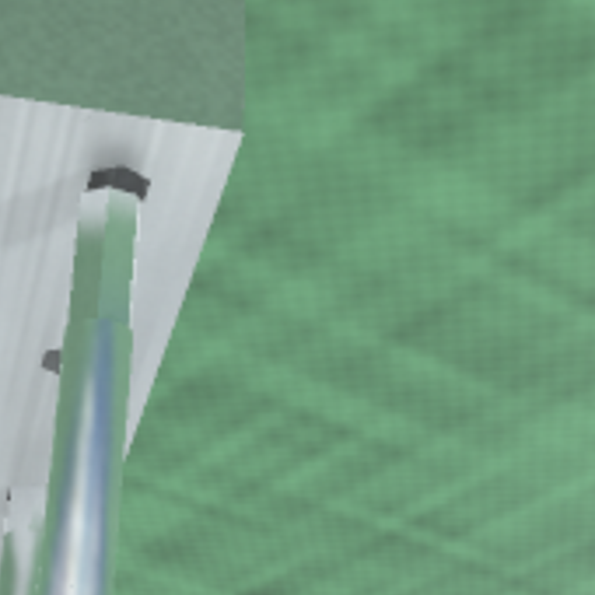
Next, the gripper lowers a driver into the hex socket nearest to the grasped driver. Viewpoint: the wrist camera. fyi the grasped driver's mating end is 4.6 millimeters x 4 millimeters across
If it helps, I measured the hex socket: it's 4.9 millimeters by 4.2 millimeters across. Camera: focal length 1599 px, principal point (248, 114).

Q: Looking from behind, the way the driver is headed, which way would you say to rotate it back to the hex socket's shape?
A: Clockwise.
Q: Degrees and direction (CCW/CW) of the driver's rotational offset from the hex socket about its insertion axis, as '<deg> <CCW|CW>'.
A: 11 CCW
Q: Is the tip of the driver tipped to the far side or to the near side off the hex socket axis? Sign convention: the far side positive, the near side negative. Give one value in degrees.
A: -10
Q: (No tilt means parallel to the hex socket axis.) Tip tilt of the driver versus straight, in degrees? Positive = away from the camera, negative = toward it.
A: -10°
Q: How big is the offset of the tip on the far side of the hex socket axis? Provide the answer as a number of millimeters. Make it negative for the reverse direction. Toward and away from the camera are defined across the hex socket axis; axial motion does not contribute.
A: -0.4
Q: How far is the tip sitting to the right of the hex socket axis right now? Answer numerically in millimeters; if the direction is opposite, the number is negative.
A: -0.5
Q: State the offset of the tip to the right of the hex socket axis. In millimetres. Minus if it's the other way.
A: -0.5
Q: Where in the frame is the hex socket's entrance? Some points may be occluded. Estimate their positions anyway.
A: (118, 186)
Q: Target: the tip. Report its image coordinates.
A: (110, 199)
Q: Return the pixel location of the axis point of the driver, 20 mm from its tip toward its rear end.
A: (85, 478)
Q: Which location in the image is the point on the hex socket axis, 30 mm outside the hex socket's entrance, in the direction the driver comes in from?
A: (89, 592)
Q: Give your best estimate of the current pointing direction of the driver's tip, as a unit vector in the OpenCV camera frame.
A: [0.04, -0.86, 0.51]
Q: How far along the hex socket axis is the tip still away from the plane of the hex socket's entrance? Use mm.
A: 1.4 mm
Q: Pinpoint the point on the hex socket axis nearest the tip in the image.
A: (117, 202)
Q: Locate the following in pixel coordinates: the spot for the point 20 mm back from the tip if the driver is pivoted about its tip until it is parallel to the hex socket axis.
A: (91, 457)
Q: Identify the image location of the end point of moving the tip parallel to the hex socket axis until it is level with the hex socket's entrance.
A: (111, 183)
